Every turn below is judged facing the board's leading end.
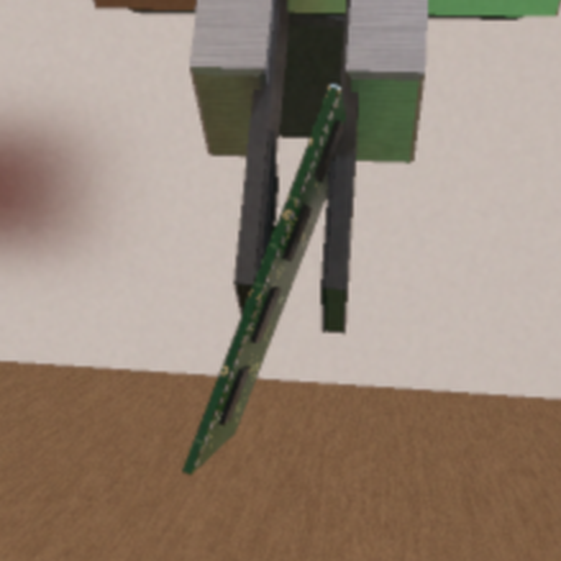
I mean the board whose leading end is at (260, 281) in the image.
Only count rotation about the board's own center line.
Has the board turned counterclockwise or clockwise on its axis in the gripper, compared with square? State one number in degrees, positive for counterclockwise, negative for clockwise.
-18

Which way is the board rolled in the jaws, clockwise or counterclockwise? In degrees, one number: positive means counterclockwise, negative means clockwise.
-18
